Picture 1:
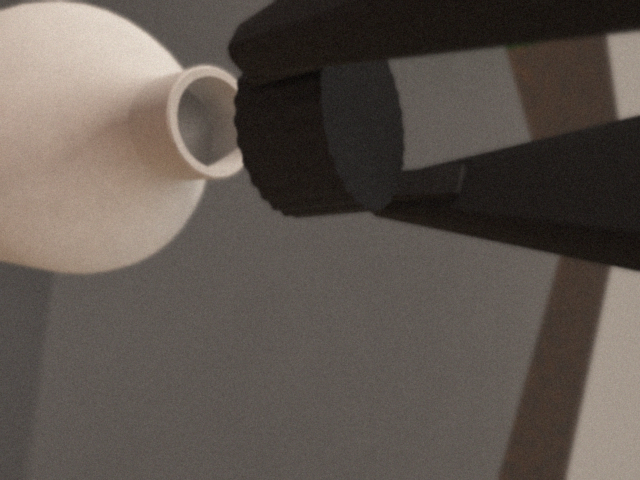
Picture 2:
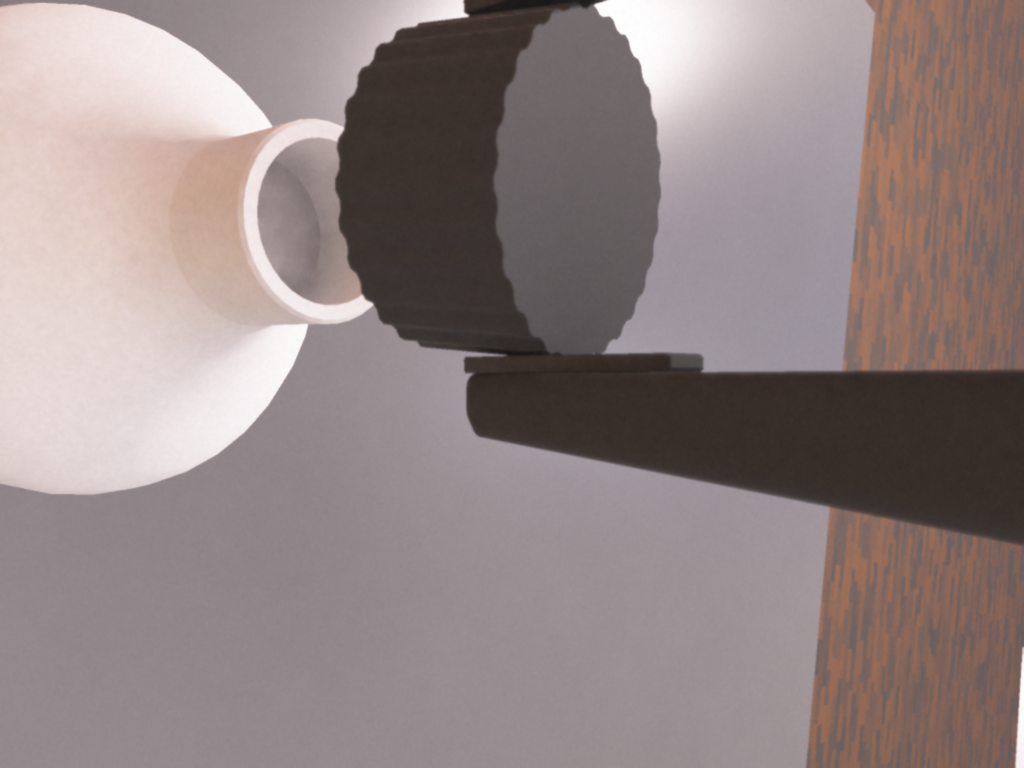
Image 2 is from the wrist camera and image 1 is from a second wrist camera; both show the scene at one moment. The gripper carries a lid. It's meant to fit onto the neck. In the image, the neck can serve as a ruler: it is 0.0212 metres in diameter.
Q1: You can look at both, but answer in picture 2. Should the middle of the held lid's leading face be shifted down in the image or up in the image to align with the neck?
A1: down

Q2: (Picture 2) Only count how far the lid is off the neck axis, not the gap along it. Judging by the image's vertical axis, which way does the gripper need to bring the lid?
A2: Down

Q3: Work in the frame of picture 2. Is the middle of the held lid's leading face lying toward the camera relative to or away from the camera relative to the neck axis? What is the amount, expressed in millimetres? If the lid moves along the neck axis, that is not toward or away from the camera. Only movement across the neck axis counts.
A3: toward, 4.9 mm

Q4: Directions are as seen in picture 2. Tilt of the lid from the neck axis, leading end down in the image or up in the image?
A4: up

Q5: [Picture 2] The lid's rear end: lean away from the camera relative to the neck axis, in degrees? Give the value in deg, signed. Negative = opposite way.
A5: 7.5

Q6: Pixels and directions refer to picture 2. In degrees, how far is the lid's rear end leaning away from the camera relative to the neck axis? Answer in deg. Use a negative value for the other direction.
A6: 7.5
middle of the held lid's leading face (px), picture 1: [290, 133]
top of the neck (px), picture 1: [216, 123]
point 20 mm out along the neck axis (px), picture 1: [292, 111]
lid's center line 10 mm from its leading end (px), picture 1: [344, 123]
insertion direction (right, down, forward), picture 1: [-0.77, -0.04, 0.63]
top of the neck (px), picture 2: [327, 222]
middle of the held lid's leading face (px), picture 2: [443, 190]
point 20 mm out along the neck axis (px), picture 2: [467, 202]
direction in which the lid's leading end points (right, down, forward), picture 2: [-0.84, -0.10, 0.54]
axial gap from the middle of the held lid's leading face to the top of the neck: 22.1 mm
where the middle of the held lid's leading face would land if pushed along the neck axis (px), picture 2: [287, 215]
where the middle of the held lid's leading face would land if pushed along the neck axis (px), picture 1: [204, 143]
